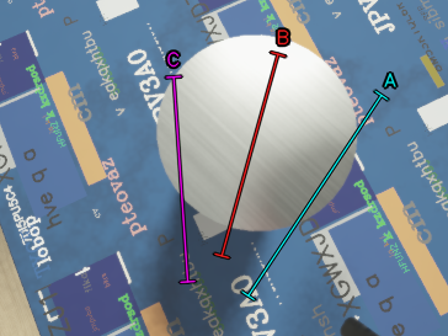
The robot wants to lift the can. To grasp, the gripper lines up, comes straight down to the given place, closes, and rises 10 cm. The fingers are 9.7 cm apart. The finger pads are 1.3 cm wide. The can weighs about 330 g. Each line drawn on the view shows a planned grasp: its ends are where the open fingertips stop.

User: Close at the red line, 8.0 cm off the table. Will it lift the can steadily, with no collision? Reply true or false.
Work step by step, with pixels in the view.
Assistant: Open fingertips: [221, 255] and [278, 54]
Way in: clear.
The fingers overlap it by 4.2 cm from their tips.
Width at the pads: 6.5 cm
Once gripped, the pads press on it head-on.
Weight: about 330 g
Center of mass: [242, 155], 0.3 cm horizontally from the middle of where it's gripped
The pads can hold that.
Answer: true
